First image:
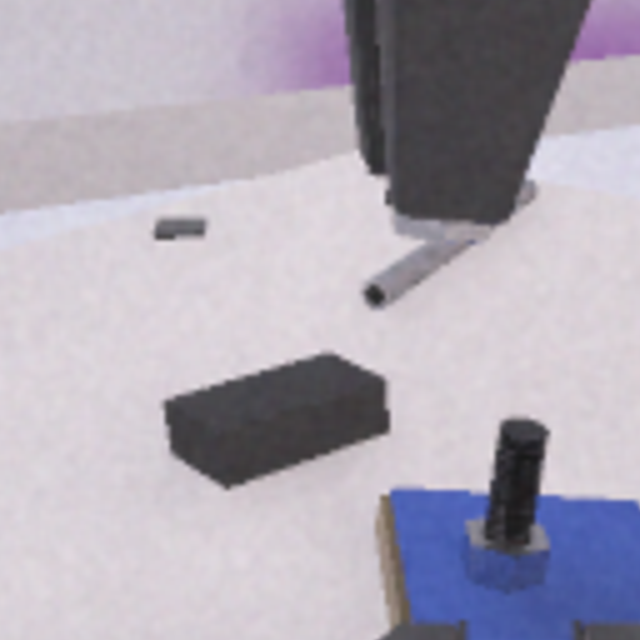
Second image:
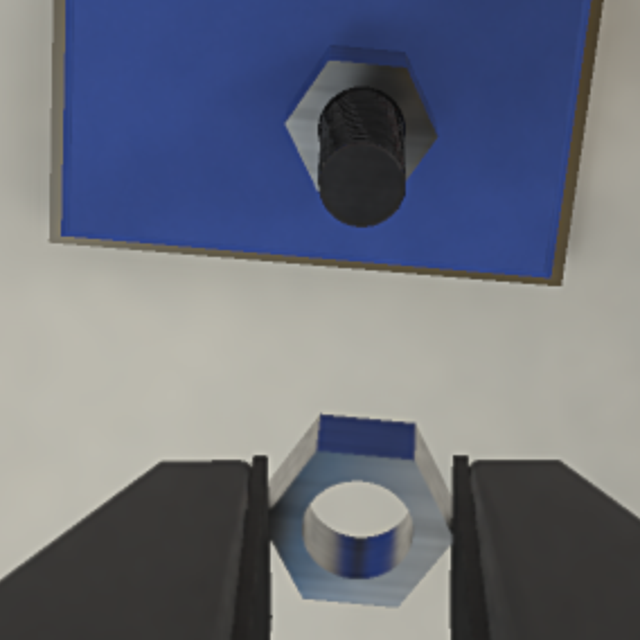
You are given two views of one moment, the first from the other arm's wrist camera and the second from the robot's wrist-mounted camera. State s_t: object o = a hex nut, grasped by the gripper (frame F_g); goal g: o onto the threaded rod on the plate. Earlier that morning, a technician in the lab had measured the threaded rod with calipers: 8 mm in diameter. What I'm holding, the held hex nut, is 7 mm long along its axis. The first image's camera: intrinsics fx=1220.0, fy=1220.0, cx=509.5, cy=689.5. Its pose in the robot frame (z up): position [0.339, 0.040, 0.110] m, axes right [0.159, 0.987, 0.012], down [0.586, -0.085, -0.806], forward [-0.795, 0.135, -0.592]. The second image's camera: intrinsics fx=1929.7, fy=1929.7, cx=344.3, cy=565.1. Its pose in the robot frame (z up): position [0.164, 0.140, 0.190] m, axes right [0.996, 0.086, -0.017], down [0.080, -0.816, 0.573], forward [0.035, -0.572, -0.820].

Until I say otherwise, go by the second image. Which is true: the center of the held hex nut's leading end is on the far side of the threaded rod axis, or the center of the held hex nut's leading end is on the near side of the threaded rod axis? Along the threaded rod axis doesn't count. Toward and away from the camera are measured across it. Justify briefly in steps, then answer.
The second image: leading end at x=360, y=490, threaded rod at x=362, y=186
The first image: leading end at x=438, y=231, threaded rod at x=524, y=427
Let g be the gap along the axis, d the offset away from the second image's camera, and s the offset to the right in the second image
s ≈ -0.2 mm
In the second image it looks 23.6 mm out along the axis: 0.28 g + 0.96 d = 23.6
In the first image it looks 23.8 mm out along the axis: 0.92 g - 0.12 d - 0.36 s = 23.8
Solving: g = 27.9 mm, d = 16.4 mm
Final answer: Far side
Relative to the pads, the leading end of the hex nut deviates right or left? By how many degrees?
Right, 2°
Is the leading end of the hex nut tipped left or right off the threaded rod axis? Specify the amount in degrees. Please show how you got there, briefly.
Leading end at x=360, y=490
10 mm back along its center line: x=356, y=551
If it were straight, that would be at x=360, y=547
The difference has a component of 4.6 px left
At about 13.44 px/mm, that's 4.6 / 13.44 = 0.3 mm
Its tail end leans asin(0.3 / 10) = 2° that way, so its leading end points right
Final answer: Right, 2°
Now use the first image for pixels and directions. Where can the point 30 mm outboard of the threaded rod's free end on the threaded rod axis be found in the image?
x=556, y=224
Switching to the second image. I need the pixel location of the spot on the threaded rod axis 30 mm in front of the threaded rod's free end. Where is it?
x=362, y=303
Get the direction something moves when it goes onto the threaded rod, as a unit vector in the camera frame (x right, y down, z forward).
[0.01, -0.46, 0.89]
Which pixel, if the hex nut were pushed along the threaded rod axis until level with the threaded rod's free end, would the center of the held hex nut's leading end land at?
x=360, y=360
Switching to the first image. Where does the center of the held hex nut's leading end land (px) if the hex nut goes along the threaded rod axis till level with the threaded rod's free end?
x=418, y=423
